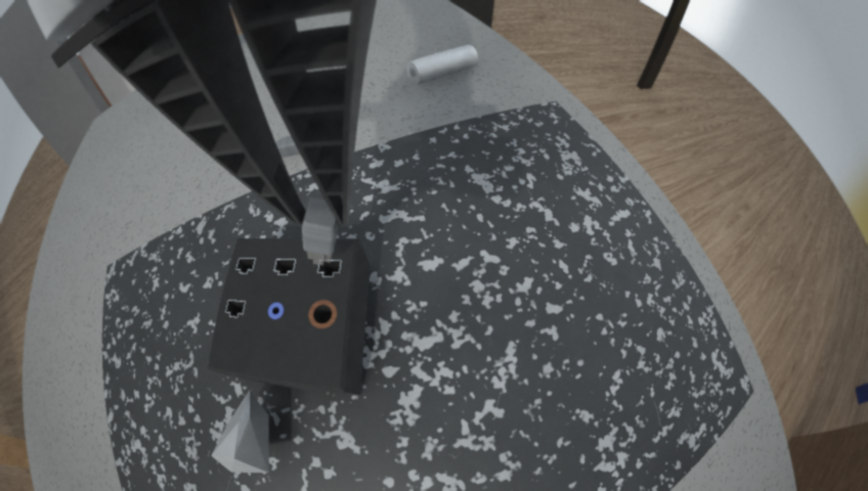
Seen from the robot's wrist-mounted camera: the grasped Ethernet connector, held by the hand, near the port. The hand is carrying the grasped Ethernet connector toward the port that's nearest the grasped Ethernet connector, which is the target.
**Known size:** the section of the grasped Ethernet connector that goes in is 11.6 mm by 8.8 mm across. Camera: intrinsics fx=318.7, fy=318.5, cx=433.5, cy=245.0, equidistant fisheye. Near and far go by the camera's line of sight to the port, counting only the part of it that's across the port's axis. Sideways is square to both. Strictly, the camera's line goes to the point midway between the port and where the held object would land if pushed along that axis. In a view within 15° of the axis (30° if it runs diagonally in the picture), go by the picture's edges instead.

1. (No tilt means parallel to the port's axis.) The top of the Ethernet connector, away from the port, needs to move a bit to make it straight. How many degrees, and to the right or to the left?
15° to the left
